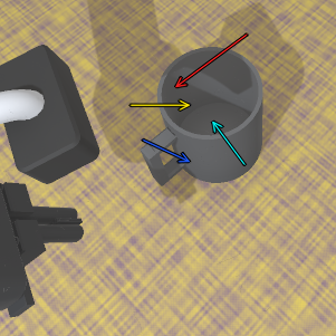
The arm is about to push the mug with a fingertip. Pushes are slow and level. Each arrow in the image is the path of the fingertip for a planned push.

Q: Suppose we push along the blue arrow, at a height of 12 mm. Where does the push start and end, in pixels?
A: From [143, 140] to [188, 161]

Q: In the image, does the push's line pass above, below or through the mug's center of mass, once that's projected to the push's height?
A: Below it

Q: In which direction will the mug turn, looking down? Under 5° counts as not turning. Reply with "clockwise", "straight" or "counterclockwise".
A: counterclockwise
